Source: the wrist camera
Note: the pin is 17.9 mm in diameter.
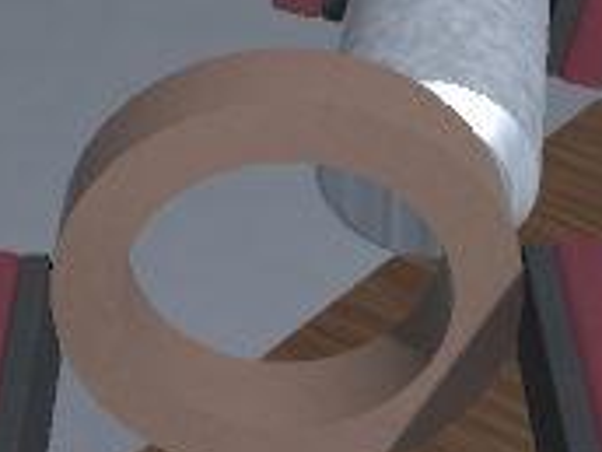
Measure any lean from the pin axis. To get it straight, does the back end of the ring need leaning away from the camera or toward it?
Away from the camera

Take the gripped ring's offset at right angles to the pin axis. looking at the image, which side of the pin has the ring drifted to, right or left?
left

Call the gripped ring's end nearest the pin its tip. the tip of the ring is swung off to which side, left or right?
left

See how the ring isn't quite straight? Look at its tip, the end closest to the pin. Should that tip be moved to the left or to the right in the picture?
Right

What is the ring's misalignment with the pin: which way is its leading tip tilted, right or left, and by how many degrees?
Left, 9 degrees
